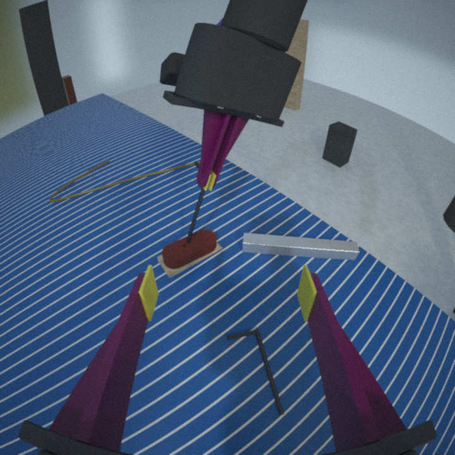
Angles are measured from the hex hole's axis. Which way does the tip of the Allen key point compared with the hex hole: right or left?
Left

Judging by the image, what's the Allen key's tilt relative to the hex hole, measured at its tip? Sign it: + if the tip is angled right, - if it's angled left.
-15°

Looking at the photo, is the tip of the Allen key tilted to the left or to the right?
To the left.

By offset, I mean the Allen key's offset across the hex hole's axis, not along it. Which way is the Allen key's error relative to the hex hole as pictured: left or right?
Right

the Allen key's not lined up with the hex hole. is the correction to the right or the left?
to the left

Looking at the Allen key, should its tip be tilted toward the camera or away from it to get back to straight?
away

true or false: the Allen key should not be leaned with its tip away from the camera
false
